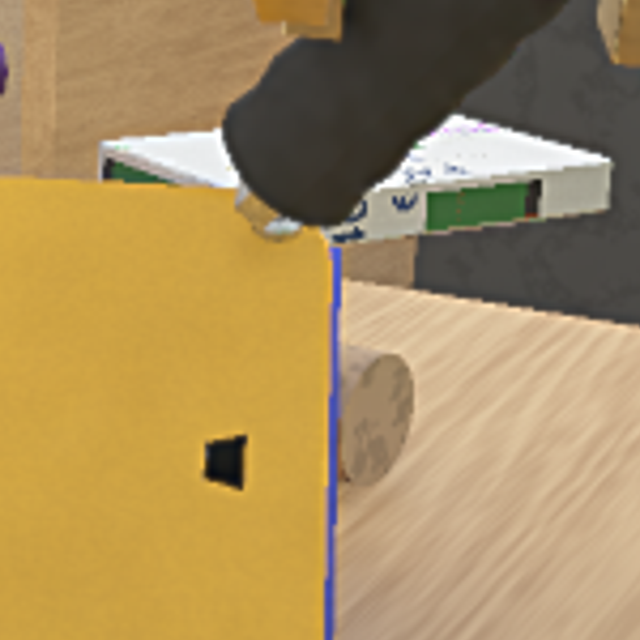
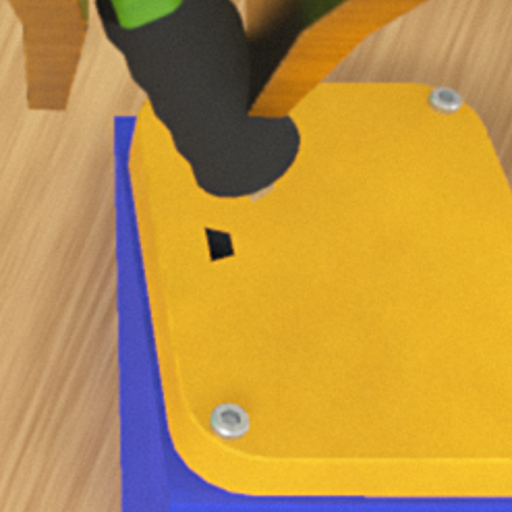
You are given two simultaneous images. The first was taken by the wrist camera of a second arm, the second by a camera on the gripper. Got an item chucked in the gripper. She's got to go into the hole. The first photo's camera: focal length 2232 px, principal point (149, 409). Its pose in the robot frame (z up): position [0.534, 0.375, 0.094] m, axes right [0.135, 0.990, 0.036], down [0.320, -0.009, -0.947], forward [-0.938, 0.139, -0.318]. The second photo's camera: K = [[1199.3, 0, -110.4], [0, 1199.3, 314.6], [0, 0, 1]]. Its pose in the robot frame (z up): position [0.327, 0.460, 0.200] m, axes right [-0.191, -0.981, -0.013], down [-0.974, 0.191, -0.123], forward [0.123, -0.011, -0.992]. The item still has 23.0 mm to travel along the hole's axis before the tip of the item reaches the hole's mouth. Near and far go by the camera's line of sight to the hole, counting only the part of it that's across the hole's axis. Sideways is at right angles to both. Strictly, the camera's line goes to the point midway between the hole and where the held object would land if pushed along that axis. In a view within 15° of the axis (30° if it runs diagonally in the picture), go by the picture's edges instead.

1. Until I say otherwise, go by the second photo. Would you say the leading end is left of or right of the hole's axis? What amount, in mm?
Right, 2.6 mm
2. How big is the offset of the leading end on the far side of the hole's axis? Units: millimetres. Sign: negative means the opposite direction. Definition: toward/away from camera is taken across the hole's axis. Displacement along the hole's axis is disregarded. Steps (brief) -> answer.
The second photo: leading end at (261, 182), hole at (220, 244)
The first photo: leading end at (249, 202), hole at (224, 461)
Let g be the gap along the axis, d the offset away from the second photo's camera, and s the offset to the right in the second photo
s ≈ 2.6 mm
In the second photo it looks 8.8 mm out along the axis: 0.68 g + 0.74 d - 0.01 s = 8.8
In the first photo it looks 22.0 mm out along the axis: 0.65 g - 0.7 d + 0.3 s = 22.0
Solving: g = 22.9 mm, d = -9.1 mm
So: -9.1
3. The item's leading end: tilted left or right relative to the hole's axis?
Right
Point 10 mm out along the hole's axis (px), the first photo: (227, 386)
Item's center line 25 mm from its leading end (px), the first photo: (431, 15)
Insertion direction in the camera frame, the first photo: [0.00, 0.66, 0.75]
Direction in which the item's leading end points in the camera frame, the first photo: [-0.53, 0.51, 0.68]
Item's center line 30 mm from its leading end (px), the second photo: (169, 18)
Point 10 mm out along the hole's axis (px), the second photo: (235, 197)
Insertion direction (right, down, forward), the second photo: [0.01, 0.60, 0.80]
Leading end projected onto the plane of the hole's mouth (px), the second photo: (223, 294)
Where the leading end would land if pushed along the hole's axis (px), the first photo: (240, 384)
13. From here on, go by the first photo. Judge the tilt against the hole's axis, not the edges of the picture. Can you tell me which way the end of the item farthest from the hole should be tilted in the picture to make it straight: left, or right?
Left
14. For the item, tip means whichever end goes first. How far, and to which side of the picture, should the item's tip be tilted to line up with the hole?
32° to the right
